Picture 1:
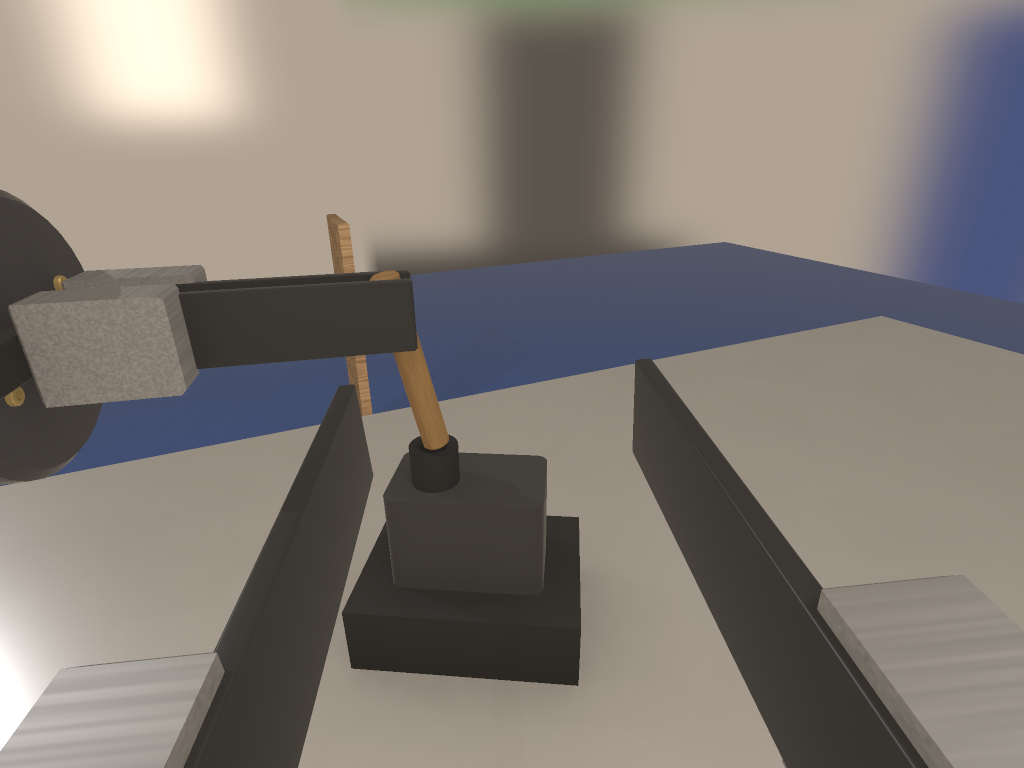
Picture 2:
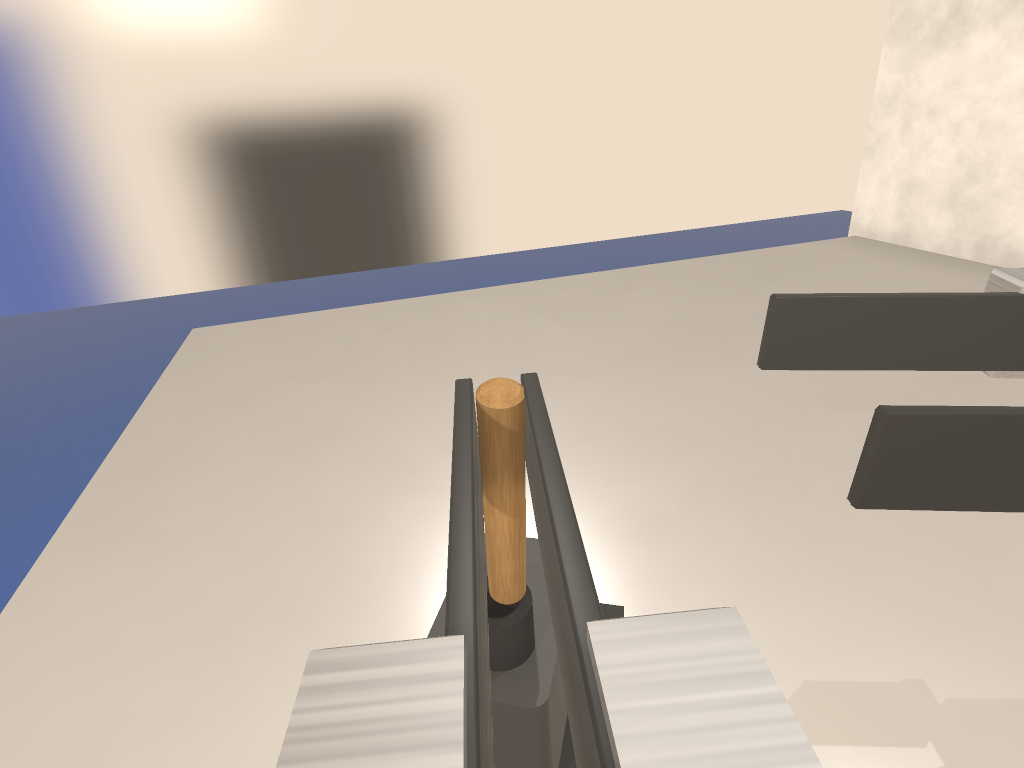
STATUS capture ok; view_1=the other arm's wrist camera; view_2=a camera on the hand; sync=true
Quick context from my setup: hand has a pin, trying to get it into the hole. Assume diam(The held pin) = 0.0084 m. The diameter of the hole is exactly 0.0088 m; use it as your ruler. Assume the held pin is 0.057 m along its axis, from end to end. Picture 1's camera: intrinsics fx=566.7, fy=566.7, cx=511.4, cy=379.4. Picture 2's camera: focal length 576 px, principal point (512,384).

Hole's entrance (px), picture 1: (433,444)
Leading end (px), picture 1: (437,443)
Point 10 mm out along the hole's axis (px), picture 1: (431,417)
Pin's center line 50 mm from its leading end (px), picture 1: (391,298)
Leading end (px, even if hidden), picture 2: (507,589)
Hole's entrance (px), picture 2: (496,599)
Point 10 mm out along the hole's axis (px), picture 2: (493,566)
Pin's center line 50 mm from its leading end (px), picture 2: (501,422)
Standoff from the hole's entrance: 2 mm
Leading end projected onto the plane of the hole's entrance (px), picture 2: (508,595)
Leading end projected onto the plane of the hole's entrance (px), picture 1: (437,448)
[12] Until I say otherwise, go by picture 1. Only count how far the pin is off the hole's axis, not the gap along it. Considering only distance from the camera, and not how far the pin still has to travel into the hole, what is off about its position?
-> It is too close to the camera
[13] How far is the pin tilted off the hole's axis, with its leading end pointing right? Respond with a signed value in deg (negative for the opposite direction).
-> 11.3
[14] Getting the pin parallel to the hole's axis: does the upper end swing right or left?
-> Right
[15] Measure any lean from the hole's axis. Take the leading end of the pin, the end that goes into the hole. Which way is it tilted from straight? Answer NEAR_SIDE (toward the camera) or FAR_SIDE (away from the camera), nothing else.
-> FAR_SIDE
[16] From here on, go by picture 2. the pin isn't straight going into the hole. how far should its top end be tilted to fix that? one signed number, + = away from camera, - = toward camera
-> +11.5°
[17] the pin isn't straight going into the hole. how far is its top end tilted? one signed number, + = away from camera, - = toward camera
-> -11.5°
